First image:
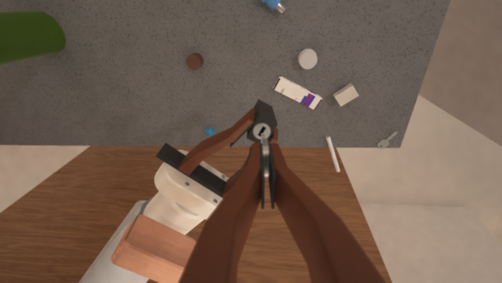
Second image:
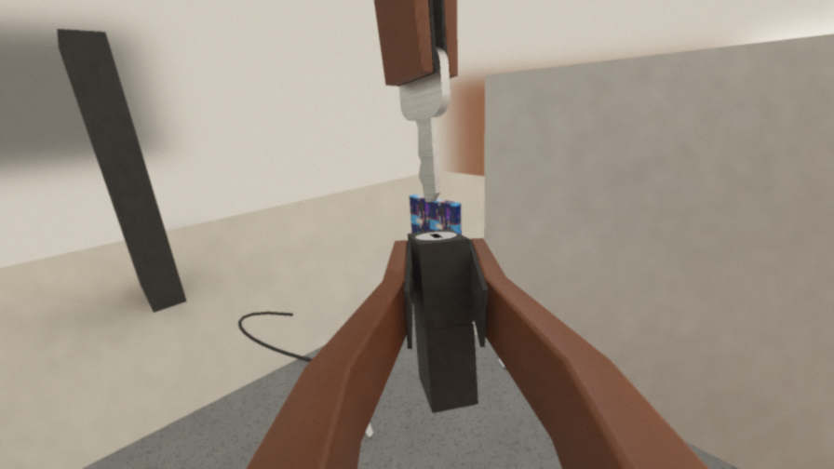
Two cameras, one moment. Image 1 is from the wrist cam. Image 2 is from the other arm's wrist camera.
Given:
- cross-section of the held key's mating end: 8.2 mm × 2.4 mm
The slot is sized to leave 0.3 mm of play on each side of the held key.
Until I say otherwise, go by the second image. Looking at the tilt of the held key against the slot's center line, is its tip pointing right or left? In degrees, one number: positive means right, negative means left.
0
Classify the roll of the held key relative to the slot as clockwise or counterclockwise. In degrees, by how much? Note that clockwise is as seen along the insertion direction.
counterclockwise, 29 deg
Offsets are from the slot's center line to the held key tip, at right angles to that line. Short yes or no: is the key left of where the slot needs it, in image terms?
Yes
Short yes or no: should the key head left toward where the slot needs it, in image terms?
No
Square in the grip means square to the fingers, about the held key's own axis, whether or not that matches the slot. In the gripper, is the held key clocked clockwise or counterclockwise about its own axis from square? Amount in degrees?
0 deg
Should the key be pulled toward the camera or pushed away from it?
pulled
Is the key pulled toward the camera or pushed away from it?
pushed
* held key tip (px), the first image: x=262, y=134
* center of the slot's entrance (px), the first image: x=261, y=131
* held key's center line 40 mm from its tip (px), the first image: x=265, y=159
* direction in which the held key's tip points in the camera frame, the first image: [0.01, -0.39, 0.92]
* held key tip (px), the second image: x=430, y=201
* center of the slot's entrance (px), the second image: x=436, y=235
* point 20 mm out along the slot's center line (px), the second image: x=432, y=177
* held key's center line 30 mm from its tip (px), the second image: x=424, y=110
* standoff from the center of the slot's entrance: 1.20 cm
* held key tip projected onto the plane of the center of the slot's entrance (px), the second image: x=433, y=235
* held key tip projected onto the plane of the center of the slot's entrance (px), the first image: x=262, y=129
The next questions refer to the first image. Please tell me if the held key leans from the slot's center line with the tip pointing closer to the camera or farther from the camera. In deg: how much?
0 deg
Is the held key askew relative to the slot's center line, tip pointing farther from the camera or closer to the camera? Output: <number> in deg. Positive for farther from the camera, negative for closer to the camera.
0
